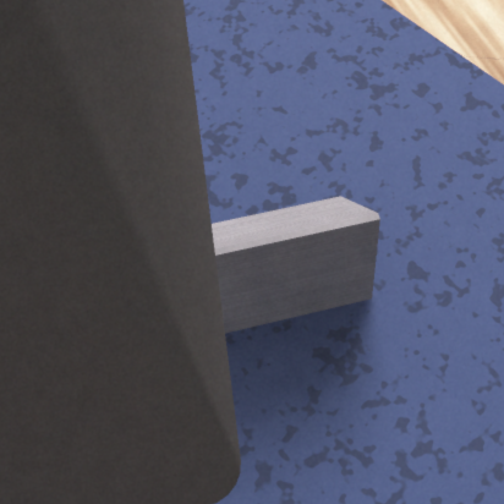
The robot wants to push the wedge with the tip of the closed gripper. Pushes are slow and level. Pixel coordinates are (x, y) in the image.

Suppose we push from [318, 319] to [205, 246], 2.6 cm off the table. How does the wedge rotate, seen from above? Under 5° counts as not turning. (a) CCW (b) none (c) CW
c
